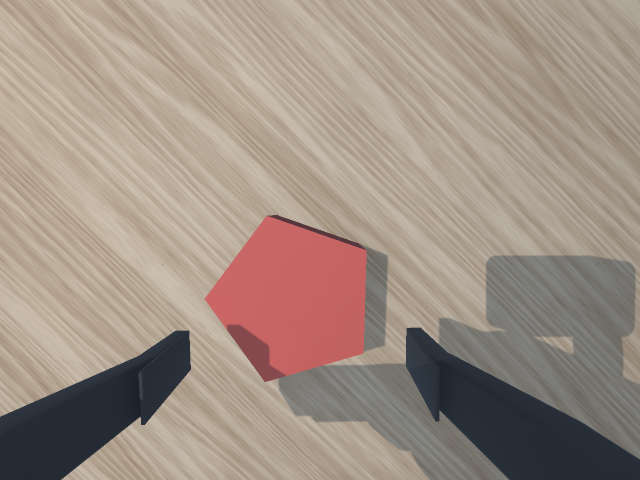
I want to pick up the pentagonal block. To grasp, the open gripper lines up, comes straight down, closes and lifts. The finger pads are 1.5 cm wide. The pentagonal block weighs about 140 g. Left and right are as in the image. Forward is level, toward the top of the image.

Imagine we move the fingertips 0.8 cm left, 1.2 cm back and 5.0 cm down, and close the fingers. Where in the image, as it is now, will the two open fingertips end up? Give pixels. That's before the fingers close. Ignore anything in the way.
(209, 338) and (368, 336)

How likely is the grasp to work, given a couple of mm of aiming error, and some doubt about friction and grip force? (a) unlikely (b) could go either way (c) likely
c

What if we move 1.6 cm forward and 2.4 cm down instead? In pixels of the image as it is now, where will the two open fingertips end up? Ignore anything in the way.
(208, 293) and (394, 290)

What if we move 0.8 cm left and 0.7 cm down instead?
(177, 343) and (382, 341)

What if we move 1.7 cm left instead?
(144, 350) and (359, 347)

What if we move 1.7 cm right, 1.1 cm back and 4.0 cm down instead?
(255, 342) and (423, 339)

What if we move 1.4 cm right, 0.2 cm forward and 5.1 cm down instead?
(253, 309) and (413, 307)

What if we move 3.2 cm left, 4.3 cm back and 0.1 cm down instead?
(109, 459) and (318, 457)

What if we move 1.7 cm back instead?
(191, 394) and (405, 391)

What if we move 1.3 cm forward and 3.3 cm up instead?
(148, 346) and (432, 342)
